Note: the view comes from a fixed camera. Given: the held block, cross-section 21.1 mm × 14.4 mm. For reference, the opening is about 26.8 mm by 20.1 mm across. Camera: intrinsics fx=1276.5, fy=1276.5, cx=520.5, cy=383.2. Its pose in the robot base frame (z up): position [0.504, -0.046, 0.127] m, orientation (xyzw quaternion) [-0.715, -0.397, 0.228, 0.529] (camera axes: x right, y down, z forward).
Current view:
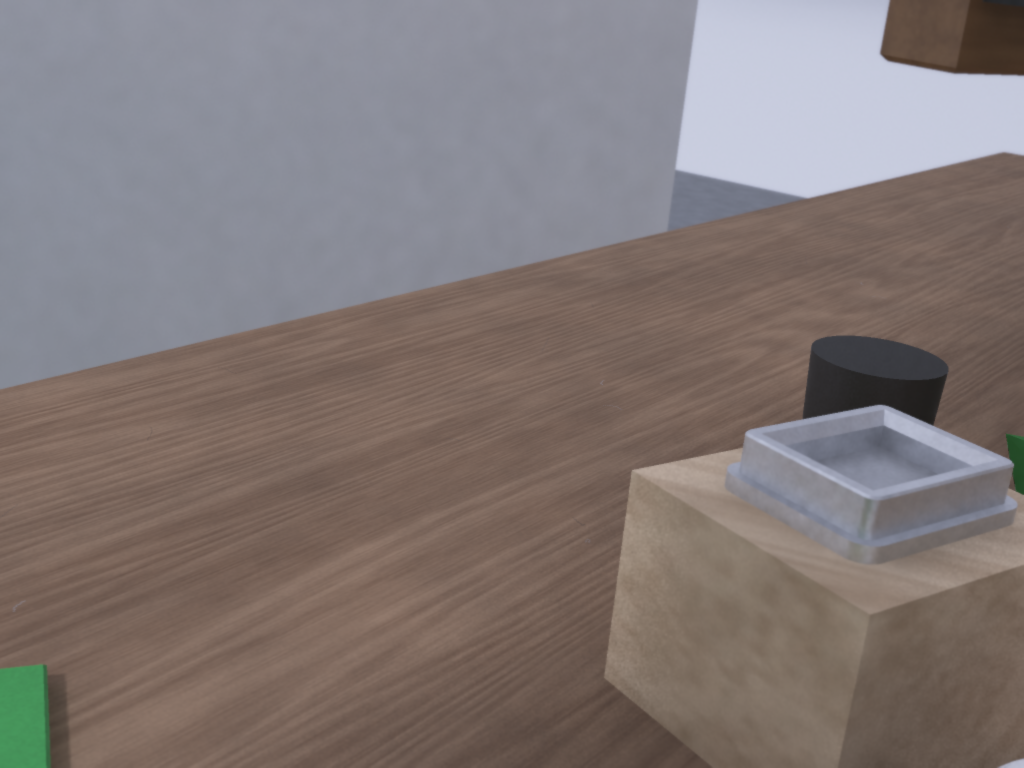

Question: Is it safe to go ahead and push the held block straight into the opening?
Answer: No. Twist the held block 3° counterclockwise, as seen from its top. Then slide it straight in.

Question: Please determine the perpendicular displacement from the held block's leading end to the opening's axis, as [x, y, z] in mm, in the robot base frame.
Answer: [-0.6, -1.0, 0.0]

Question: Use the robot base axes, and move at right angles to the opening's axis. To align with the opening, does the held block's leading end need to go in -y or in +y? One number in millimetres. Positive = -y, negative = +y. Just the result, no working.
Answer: +1.0

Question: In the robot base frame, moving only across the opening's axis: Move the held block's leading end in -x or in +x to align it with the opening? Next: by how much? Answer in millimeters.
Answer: 0.6 mm -x

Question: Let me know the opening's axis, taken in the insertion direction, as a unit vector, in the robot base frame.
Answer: [0.00, 0.00, -1.00]

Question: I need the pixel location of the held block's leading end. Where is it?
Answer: [964, 68]

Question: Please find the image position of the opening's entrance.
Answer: [879, 446]

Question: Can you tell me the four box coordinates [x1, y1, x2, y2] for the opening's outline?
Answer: [778, 414, 980, 483]

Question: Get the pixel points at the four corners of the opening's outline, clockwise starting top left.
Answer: [778, 436], [885, 414], [980, 457], [871, 483]

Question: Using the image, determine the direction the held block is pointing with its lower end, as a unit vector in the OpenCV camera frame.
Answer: [-0.09, 0.94, 0.34]

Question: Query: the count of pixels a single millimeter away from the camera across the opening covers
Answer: 2.1

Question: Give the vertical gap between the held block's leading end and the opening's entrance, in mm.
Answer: 61.2

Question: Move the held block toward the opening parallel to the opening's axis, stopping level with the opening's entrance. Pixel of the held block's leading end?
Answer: [886, 446]
